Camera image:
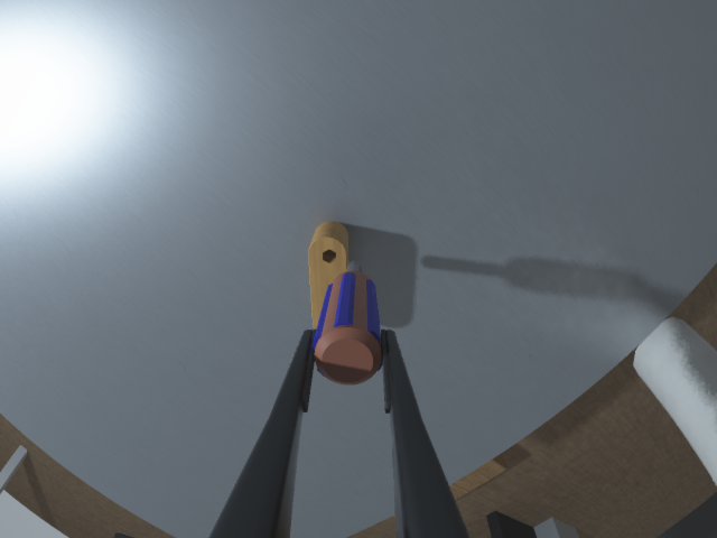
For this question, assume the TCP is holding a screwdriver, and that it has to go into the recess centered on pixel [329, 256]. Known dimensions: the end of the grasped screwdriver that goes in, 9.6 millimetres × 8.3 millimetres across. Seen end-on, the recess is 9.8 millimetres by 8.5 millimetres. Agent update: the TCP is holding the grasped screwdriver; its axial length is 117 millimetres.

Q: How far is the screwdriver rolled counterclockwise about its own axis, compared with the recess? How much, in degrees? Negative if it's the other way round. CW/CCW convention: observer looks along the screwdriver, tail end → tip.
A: 0
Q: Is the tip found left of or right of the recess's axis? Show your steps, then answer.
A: Tip at [354, 267], recess at [329, 256]
Gap along the axis ≈ 0.7 mm
Pushed straight in, it lands at [354, 266]
Its miss has a component of 26.0 px right
Scale that way ≈ 1.59 px/mm
Offset = 26.0 / 1.59 = 16.4 mm
Answer: right
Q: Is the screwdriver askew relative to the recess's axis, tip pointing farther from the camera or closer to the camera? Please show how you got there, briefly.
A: Tip at [354, 267]
50 mm back along its center line: [352, 294]
If it were straight, that would be at [352, 306]
The difference has a component of 10.8 px closer to the camera
At about 1.72 px/mm, that's 10.8 / 1.72 = 6.3 mm
Its tail end leans asin(6.3 / 50) = 7° that way, so its tip points farther from the camera
Answer: farther
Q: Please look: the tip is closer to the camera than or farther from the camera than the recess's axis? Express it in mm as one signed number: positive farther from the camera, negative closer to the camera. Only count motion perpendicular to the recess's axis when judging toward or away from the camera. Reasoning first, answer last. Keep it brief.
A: Tip at [354, 267], recess at [329, 256]
Gap along the axis ≈ 0.7 mm
Pushed straight in, it lands at [354, 266]
Its miss has a component of 7.1 px farther from the camera
Scale that way ≈ 1.47 px/mm
Offset = 7.1 / 1.47 = 4.8 mm
Answer: 4.8
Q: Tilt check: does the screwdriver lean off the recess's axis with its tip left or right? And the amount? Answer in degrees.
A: right, 1 deg
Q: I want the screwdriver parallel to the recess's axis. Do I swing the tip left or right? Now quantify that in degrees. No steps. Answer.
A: left, 1 deg
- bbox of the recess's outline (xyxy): [322, 249, 336, 263]
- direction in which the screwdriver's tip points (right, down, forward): [0.00, -0.27, 0.96]
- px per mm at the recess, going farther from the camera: 1.5
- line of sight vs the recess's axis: 23 deg
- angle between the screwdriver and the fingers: 12 deg
